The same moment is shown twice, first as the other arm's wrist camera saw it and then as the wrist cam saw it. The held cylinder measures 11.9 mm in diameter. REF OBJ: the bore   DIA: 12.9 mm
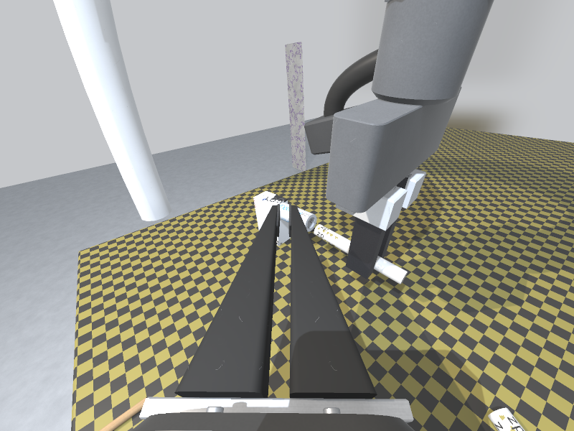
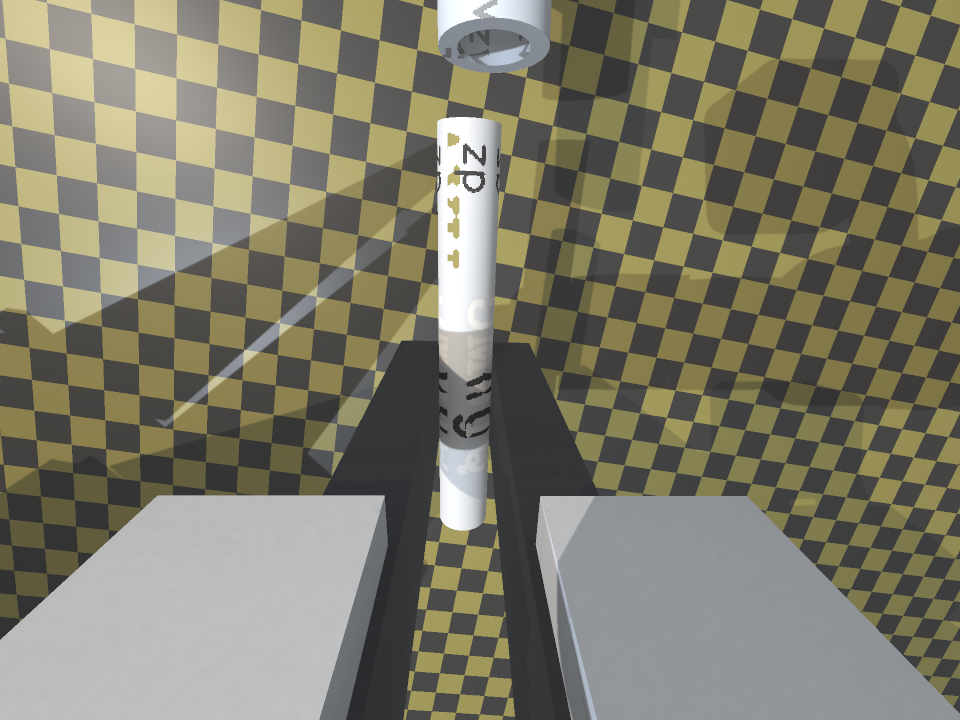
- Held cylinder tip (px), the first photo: [317, 229]
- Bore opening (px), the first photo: [311, 222]
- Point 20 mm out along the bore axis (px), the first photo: [326, 229]
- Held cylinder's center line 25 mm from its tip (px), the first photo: [338, 241]
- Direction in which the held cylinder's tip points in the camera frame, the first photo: [-0.73, -0.42, 0.55]
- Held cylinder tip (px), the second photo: [469, 124]
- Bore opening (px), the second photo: [493, 48]
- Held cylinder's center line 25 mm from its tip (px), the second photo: [467, 262]
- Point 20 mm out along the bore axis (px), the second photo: [492, 172]
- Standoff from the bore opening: 11.7 mm
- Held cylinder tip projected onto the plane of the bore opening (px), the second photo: [469, 50]
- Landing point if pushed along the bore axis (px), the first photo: [308, 225]
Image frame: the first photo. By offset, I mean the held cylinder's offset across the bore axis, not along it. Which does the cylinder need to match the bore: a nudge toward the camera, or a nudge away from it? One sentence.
It needs a nudge away from the camera.
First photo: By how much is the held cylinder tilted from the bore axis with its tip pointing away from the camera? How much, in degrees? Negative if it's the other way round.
-3.2
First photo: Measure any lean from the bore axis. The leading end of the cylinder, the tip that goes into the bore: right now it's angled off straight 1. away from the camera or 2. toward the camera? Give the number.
2
